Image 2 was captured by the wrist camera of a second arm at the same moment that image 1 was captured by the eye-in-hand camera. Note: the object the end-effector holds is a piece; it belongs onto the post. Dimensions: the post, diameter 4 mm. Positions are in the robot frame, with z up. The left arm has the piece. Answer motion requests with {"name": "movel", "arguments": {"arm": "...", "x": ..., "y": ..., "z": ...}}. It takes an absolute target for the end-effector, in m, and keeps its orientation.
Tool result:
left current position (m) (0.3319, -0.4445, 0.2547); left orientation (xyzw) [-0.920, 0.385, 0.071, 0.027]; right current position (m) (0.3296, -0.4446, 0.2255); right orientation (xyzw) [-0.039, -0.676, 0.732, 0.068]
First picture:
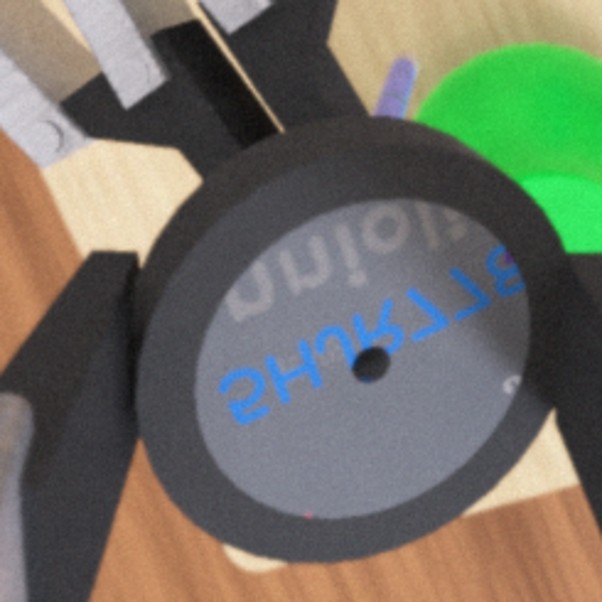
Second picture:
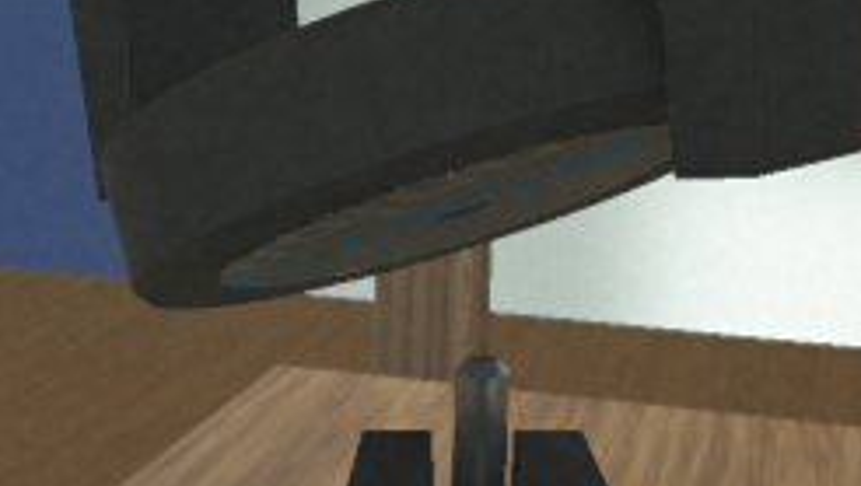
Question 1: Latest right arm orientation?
[-0.039, -0.676, 0.732, 0.068]
